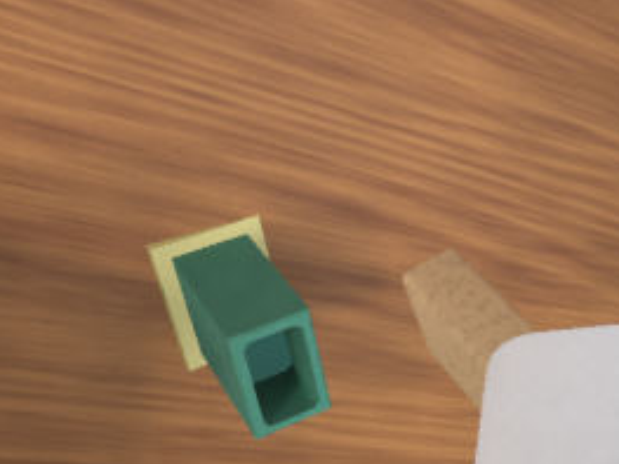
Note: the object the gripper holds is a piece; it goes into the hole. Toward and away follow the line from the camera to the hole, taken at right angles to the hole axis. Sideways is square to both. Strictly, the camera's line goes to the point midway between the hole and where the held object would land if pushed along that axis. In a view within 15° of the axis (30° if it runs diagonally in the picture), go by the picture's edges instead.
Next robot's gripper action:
Tilt the piece's back end 2° toward the viewer, pivoting on its tip. Turn it 11° clockwise, as seen from its back end. Move the piece 22.0 mm to the left and 8.7 mm away from the viewer. Then slide it straight in.

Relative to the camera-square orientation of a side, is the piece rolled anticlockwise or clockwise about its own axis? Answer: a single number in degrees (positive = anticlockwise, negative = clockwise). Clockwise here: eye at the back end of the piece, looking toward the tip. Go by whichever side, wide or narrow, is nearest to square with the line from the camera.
-17
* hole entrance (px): (283, 376)
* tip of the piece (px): (442, 302)
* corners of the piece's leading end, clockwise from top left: (400, 275), (454, 245), (481, 326), (431, 355)
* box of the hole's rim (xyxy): [241, 322, 321, 428]
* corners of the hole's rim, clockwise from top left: (241, 345), (301, 322), (321, 405), (265, 428)
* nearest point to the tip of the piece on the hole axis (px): (339, 454)
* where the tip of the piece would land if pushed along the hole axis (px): (376, 237)
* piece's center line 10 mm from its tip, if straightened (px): (482, 340)
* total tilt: 3°
